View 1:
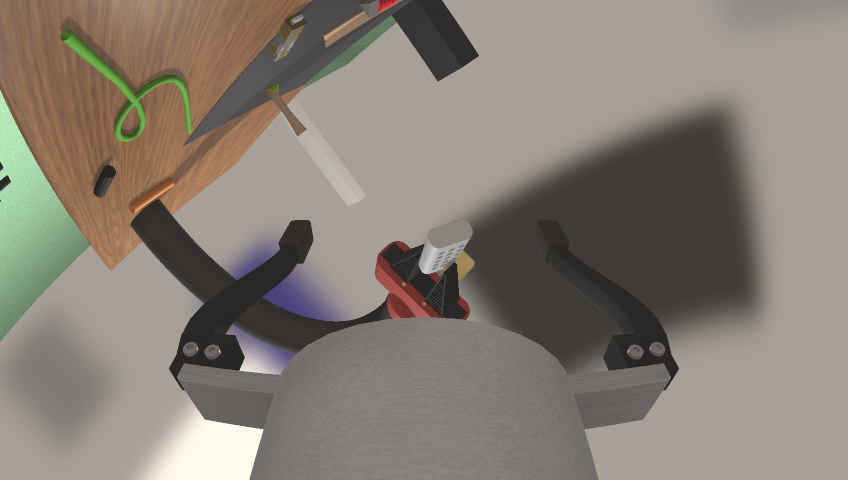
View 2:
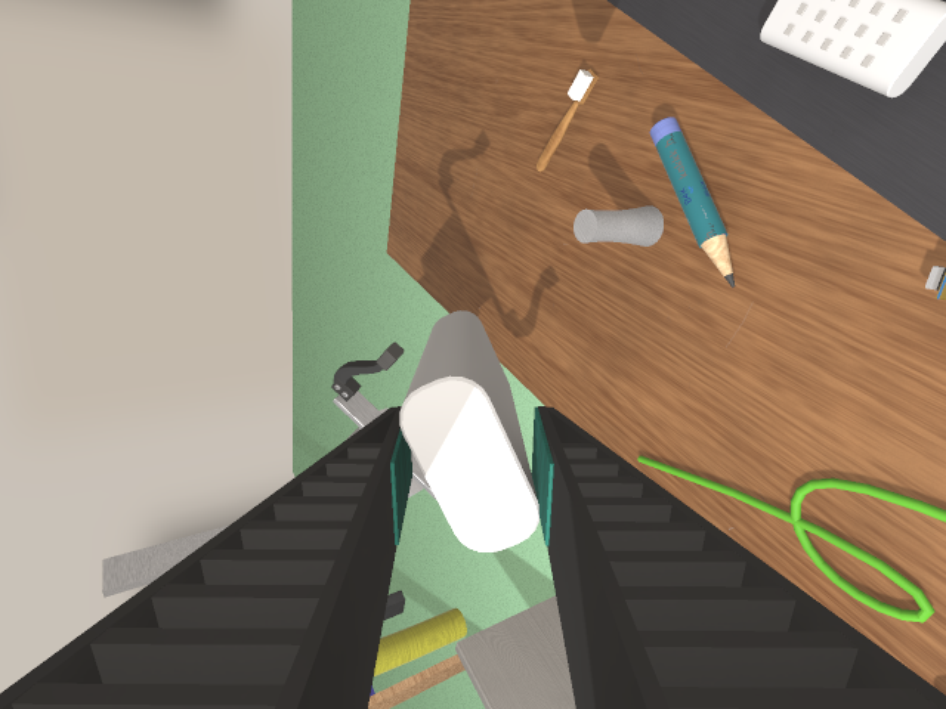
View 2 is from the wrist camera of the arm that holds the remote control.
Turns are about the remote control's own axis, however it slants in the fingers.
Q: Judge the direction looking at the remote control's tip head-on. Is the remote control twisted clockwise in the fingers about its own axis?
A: Yes

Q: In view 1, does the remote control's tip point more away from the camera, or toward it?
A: Toward

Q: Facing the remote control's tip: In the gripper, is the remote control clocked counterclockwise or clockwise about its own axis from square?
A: Clockwise
